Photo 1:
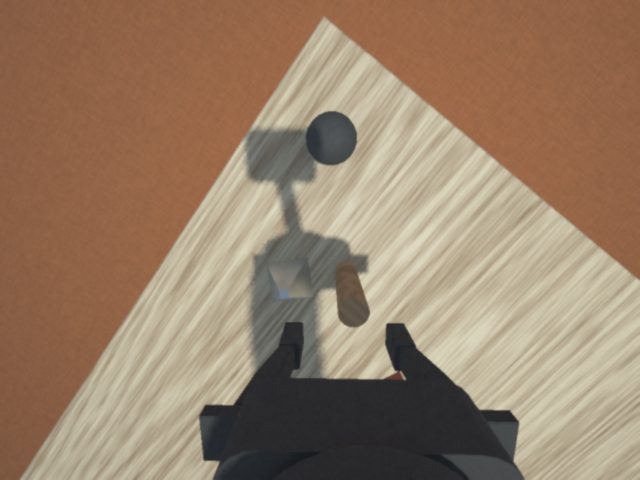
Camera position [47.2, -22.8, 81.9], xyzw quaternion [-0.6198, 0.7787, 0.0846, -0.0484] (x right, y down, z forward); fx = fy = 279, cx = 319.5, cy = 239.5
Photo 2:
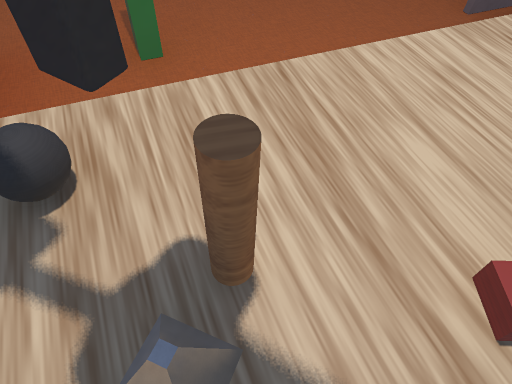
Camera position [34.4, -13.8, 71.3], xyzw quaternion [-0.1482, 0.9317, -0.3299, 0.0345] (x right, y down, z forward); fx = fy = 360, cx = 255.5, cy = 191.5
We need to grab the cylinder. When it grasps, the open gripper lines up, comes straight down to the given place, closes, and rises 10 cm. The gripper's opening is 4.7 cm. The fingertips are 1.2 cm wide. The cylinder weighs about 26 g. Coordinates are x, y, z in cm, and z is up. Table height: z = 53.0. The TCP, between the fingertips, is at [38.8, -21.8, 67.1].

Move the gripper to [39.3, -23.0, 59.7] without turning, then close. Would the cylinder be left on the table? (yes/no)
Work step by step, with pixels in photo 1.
Open fingertips: [323, 278] and [380, 278]
Their height above the table: 6.7 cm
Way in: clear.
The fingers overlap it by 3.1 cm from their tips.
They only catch its edge, so the first finger pushes it aside.
Answer: yes

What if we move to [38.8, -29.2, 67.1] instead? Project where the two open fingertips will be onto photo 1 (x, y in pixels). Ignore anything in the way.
[432, 308] and [517, 308]

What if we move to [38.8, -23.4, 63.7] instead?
[329, 303] and [397, 304]

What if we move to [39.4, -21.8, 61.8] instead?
[307, 290] and [369, 290]

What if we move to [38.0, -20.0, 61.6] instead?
[290, 310] and [350, 310]
